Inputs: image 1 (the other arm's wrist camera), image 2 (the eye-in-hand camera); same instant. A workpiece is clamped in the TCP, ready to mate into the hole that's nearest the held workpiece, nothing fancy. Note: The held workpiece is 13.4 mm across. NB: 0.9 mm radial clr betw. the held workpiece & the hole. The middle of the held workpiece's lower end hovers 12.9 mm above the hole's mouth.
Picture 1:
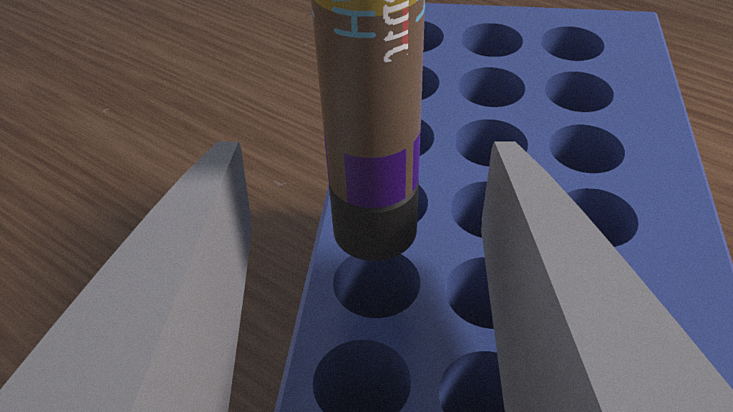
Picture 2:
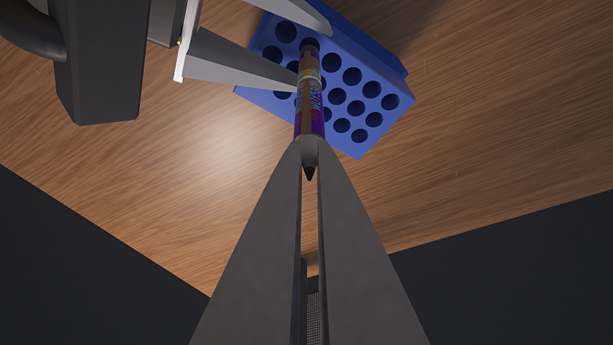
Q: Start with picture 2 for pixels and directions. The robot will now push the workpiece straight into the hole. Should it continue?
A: Yes. It's lined up and straight, so slide it straight in.
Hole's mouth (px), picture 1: (376, 281)
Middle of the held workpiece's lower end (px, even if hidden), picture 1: (375, 232)
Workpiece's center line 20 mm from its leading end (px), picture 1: (372, 137)
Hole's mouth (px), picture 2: (309, 48)
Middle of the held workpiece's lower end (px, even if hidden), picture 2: (309, 54)
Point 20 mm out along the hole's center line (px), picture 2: (309, 58)
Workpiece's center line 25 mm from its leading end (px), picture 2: (309, 68)
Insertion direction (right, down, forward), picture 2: [0.00, -0.64, 0.77]
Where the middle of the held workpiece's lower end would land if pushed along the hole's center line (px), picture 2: (309, 48)
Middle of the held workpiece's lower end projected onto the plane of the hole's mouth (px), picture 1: (376, 281)

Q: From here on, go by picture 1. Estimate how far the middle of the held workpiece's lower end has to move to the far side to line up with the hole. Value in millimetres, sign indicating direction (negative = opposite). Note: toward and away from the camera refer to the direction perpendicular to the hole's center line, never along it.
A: 0.0

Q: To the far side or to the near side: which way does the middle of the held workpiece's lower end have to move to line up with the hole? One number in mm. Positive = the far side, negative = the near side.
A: 0.0
